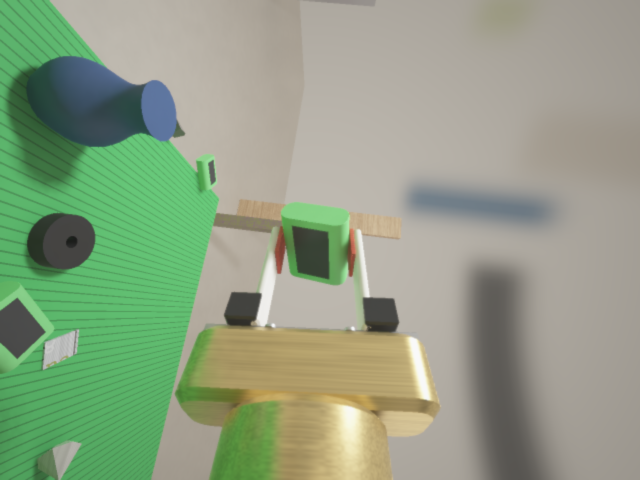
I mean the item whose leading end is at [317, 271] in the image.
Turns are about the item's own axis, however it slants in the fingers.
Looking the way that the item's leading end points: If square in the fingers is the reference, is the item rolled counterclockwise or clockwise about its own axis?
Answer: clockwise
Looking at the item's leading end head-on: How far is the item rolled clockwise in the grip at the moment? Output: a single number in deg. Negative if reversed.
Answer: -16.6
